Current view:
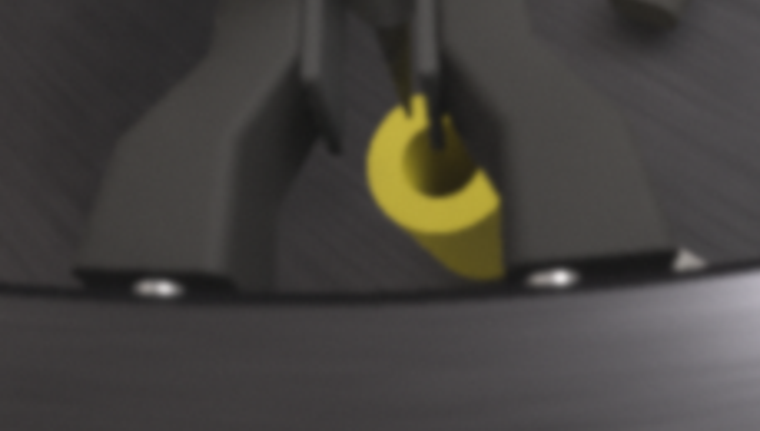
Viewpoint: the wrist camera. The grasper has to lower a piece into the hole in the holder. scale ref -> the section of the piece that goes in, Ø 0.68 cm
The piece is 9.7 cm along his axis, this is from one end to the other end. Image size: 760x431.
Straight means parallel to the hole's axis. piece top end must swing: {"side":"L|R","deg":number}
{"side":"L","deg":10}

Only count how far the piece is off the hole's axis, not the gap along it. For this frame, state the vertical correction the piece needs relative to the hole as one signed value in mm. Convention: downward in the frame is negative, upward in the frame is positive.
-5.1 mm

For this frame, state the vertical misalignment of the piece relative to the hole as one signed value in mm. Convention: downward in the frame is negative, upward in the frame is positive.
+5.1 mm

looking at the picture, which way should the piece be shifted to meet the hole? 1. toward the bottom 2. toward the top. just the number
1

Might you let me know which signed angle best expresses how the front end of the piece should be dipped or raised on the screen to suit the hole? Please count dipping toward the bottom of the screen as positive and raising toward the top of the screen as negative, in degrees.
-6°

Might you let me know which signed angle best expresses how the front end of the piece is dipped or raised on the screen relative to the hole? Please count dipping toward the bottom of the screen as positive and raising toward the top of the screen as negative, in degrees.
+6°

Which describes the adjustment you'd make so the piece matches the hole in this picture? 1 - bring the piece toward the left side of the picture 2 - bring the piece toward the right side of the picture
2
